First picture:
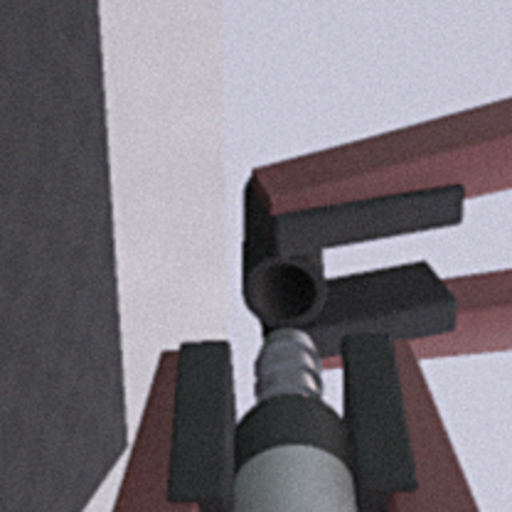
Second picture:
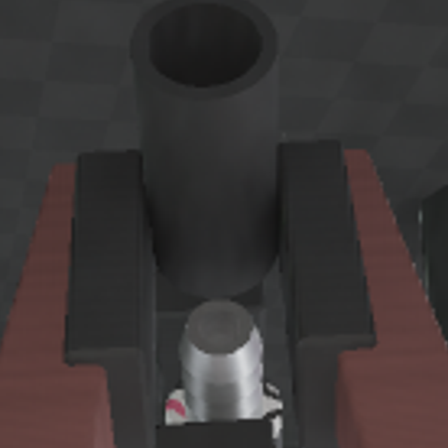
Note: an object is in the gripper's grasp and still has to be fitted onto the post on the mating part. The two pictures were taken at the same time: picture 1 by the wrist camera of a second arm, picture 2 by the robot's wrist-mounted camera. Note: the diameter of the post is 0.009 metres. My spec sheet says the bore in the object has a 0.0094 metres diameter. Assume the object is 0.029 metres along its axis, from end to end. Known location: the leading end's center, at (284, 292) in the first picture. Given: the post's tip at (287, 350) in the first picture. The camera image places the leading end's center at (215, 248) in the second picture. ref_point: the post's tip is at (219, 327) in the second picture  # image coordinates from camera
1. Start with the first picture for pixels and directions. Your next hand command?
It's lined up and straight, so guide it straight on.
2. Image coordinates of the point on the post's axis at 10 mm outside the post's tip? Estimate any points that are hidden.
(285, 309)
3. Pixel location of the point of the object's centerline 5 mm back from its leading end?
(283, 274)
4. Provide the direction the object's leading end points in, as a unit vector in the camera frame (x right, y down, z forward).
[0.08, 0.63, -0.77]
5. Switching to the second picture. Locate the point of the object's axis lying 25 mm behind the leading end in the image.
(205, 74)
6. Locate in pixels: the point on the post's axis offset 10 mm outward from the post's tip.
(216, 273)
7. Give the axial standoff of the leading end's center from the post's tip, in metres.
0.0143 m
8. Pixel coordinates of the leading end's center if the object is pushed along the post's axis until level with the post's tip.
(219, 327)
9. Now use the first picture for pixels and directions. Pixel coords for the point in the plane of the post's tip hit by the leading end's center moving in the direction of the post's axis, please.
(287, 350)
